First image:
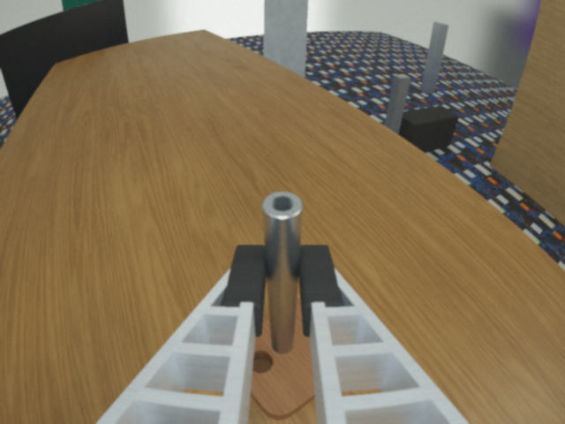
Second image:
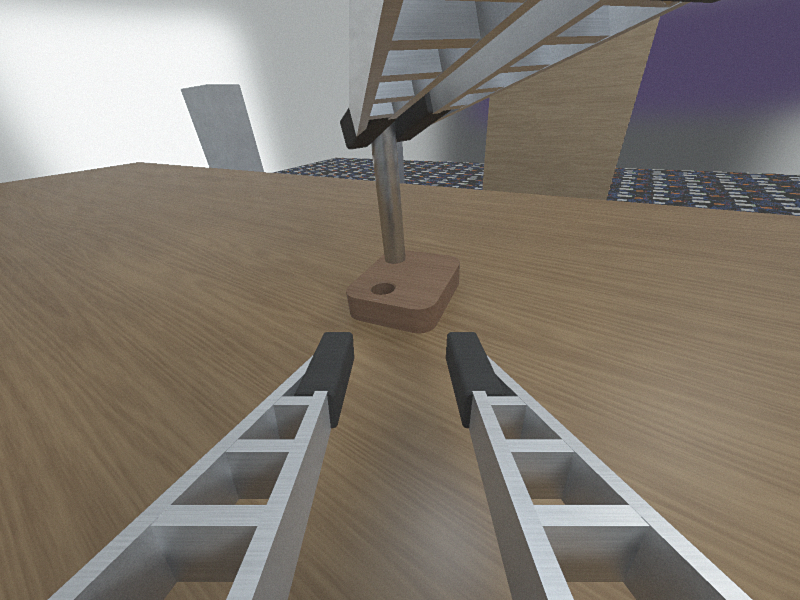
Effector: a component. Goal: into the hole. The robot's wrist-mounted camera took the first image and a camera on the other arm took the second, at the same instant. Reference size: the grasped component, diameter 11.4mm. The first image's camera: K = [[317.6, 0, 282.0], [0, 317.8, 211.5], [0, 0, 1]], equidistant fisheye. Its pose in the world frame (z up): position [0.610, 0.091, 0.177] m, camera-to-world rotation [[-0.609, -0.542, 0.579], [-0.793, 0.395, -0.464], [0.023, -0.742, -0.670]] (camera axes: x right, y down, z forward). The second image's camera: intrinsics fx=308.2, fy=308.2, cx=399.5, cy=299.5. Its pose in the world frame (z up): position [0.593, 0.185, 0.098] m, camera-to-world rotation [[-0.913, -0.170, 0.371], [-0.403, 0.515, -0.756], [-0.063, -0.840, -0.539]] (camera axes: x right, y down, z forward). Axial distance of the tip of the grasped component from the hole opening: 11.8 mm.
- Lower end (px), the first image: [282, 343]
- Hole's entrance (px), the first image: [260, 361]
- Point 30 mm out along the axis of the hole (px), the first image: [257, 337]
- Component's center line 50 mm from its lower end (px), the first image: [282, 289]
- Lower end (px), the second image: [395, 259]
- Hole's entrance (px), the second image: [382, 287]
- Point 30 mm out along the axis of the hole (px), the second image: [377, 234]
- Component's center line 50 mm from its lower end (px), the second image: [385, 160]
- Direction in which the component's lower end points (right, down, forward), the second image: [0.08, 0.83, 0.55]
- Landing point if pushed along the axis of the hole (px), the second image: [396, 277]
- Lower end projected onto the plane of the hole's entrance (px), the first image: [282, 352]
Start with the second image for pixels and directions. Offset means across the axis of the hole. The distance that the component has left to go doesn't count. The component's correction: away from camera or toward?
Toward the camera.
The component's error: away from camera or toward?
Away from the camera.
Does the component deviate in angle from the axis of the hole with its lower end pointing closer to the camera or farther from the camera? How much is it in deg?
Farther, 1°
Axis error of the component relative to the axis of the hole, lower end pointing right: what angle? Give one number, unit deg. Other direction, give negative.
1
